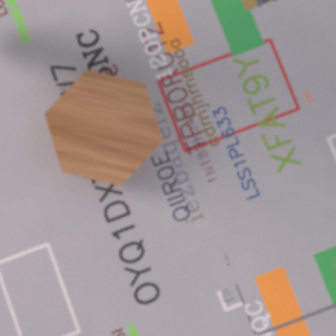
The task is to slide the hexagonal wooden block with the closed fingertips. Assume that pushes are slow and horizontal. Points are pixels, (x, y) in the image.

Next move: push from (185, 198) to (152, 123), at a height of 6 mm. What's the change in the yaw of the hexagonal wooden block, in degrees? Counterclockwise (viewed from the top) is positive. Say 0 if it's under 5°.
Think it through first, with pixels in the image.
In the image, it goes mostly up.
The center of mass is at (103, 128).
The push's line passes right of the center of mass.
Pushing up, right of the center of mass, turns it counterclockwise.
Answer: 19
